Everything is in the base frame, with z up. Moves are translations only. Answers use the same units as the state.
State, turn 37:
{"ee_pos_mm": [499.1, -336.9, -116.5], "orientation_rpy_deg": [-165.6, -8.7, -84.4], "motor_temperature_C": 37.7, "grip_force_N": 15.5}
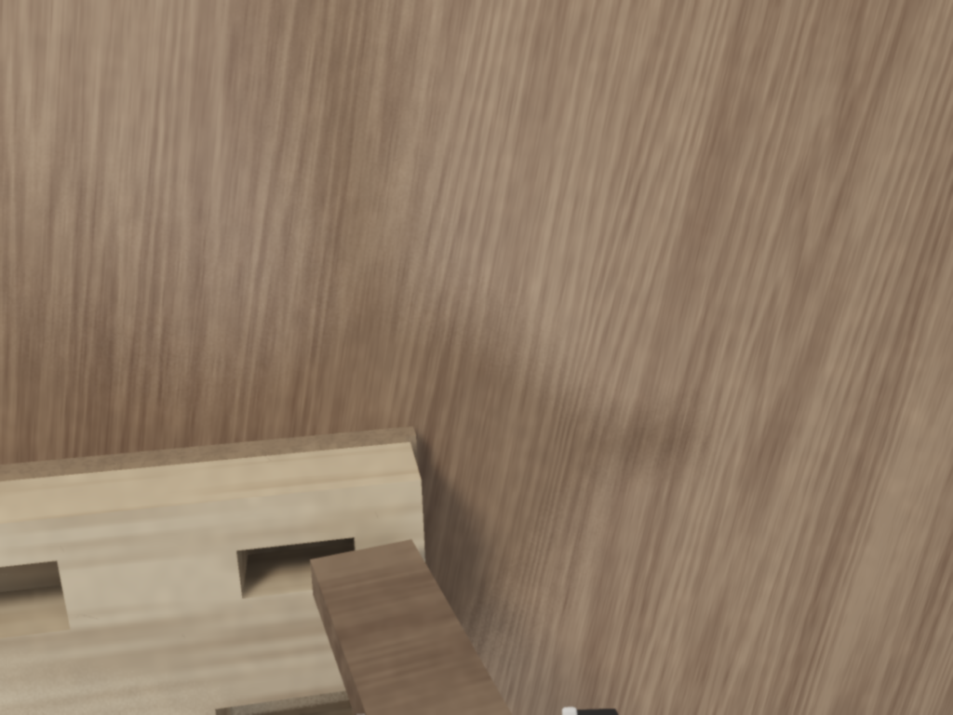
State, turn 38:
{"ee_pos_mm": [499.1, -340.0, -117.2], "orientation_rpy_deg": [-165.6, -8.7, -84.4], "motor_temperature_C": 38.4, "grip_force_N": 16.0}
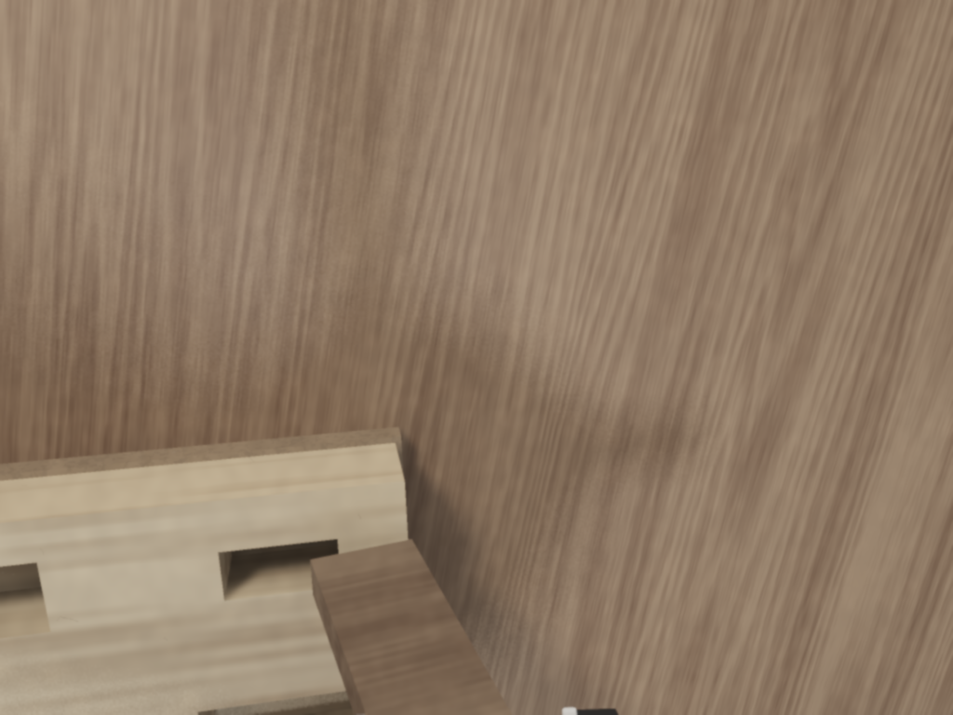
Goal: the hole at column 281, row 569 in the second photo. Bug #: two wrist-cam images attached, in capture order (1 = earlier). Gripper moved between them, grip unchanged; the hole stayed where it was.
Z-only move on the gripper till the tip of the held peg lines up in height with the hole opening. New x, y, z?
[499.1, -340.0, -121.2]
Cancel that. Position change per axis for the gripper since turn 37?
[0.0, -3.1, -0.7]
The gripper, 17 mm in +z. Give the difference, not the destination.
[0.0, 0.0, 17.0]
